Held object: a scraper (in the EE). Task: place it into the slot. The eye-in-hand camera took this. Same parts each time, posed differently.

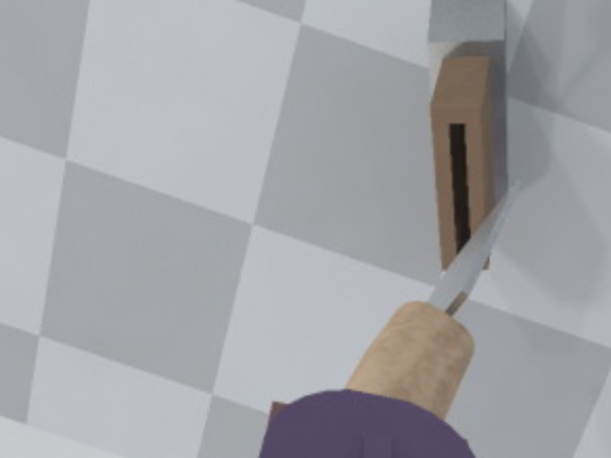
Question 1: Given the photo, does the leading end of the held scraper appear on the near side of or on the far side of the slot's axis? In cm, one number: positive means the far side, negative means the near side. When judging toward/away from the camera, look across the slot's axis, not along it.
-0.08
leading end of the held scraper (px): [484, 224]
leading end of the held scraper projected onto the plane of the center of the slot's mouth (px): [487, 193]
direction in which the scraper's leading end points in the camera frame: [0.27, -0.63, 0.73]

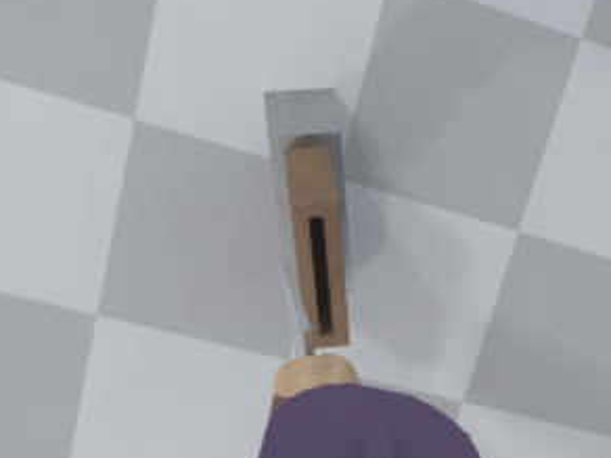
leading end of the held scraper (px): [291, 316]
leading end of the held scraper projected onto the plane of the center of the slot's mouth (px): [288, 281]
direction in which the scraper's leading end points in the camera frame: [-0.25, -0.46, 0.86]

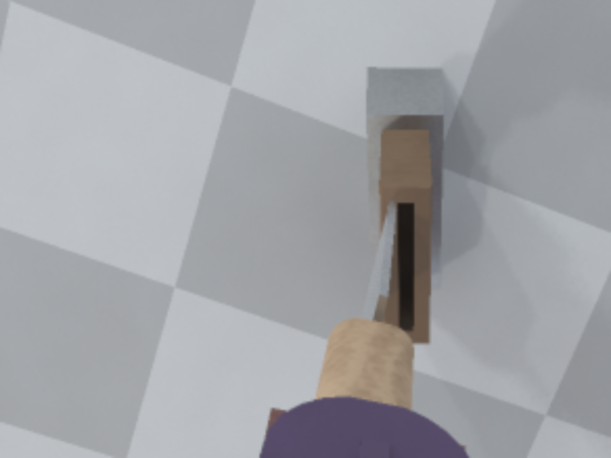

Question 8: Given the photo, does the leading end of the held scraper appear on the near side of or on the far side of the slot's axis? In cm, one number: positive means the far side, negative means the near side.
-0.35
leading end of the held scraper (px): [378, 254]
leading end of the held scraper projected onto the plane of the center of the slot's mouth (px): [378, 252]
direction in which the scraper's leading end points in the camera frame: [-0.01, -0.59, 0.81]

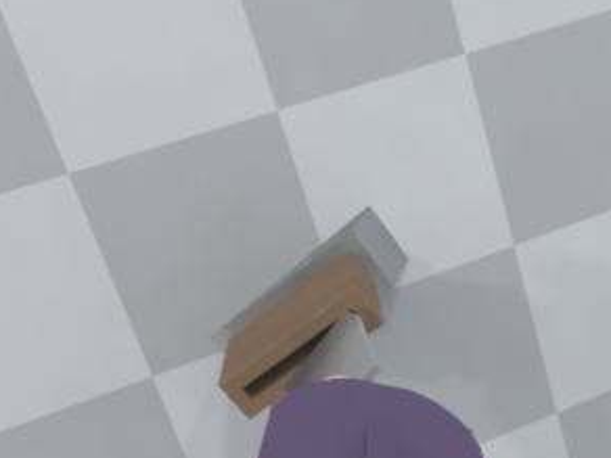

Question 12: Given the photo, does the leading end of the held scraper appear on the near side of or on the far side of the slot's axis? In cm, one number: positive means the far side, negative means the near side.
-0.05
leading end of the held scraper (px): [311, 354]
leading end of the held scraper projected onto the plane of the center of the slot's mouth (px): [311, 352]
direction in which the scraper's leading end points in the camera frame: [-0.19, -0.37, 0.91]

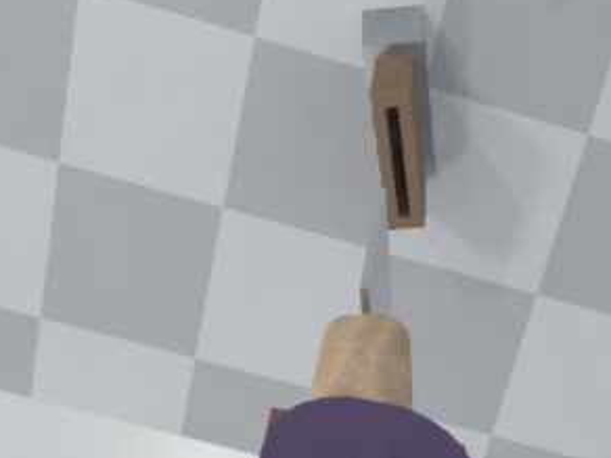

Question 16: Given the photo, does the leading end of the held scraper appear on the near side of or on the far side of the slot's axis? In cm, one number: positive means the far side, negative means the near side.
-0.72
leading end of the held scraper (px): [387, 243]
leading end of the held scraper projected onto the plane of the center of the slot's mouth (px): [396, 133]
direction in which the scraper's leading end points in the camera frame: [0.02, -0.61, 0.79]

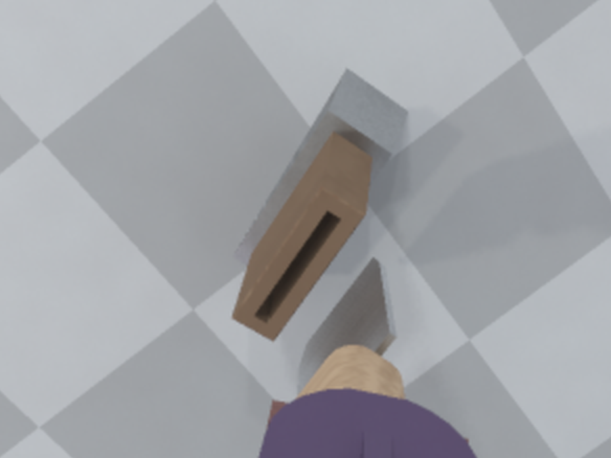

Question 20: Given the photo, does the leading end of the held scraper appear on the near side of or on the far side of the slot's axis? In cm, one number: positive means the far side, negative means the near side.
0.39
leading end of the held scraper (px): [340, 302]
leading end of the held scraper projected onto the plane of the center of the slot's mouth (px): [341, 297]
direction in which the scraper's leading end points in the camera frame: [-0.11, -0.49, 0.87]

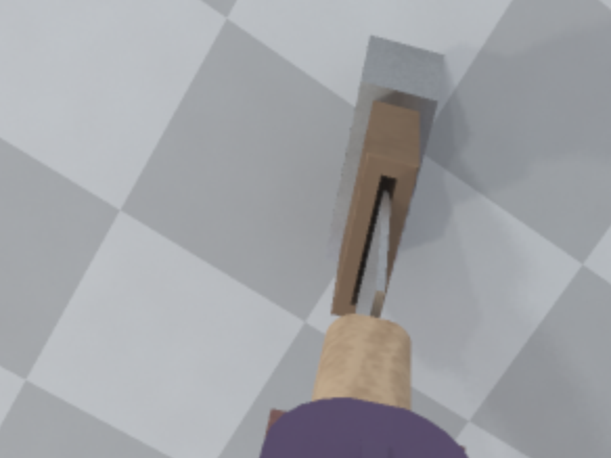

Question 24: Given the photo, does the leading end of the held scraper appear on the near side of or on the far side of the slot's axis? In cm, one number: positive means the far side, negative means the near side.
0.00
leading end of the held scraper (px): [372, 245]
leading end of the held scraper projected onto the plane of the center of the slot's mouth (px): [372, 244]
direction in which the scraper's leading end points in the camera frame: [-0.02, -0.61, 0.79]

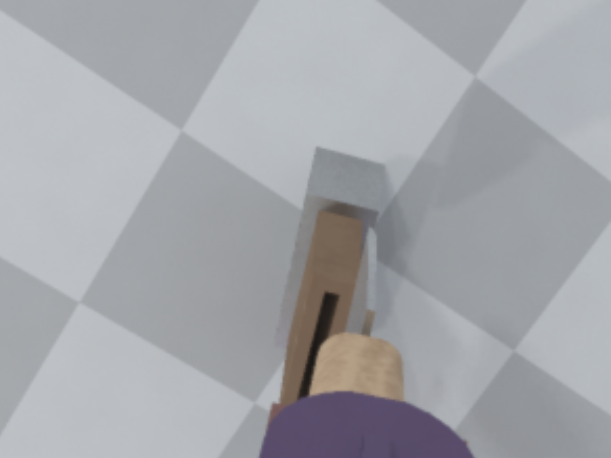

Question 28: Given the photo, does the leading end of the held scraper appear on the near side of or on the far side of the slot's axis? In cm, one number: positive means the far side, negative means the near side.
-1.72
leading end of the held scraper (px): [358, 281]
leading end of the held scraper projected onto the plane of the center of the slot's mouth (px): [358, 275]
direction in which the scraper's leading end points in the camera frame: [-0.06, -0.53, 0.84]
